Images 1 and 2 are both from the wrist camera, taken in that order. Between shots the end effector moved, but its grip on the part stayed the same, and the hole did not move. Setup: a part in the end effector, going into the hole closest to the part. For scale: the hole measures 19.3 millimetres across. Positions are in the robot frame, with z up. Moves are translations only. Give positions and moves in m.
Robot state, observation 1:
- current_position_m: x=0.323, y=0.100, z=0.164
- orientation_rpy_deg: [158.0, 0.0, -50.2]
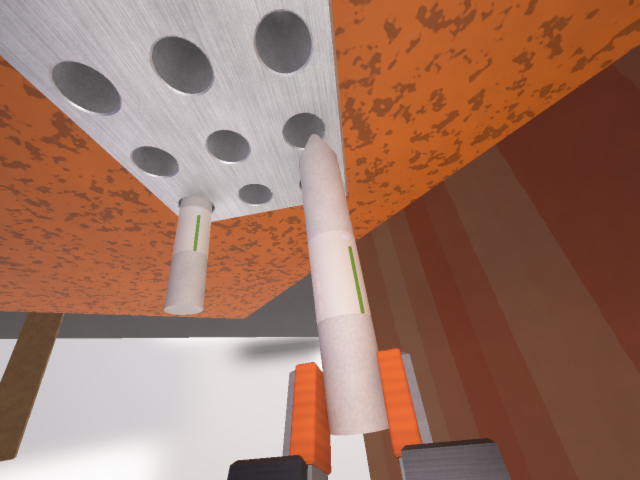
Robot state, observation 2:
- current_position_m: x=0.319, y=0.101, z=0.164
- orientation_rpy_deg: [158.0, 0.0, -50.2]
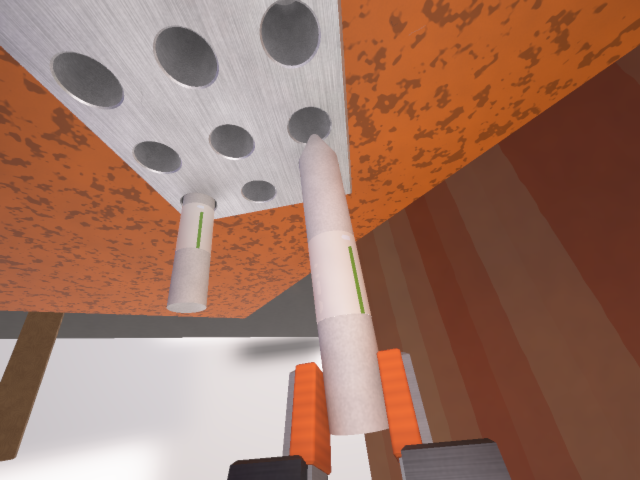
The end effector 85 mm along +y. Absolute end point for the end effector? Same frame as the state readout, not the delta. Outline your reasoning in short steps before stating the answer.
Now at x=0.319, y=0.101, z=0.164
Move by x=0.000, y=0.085, z=0.000
x: 0.319 + 0.000 = 0.319
y: 0.101 + 0.085 = 0.186
z: 0.164 + 0.000 = 0.164
Answer: x=0.319, y=0.186, z=0.164
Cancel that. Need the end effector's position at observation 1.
x=0.323, y=0.100, z=0.164
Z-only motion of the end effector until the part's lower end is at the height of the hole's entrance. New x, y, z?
x=0.319, y=0.101, z=0.163
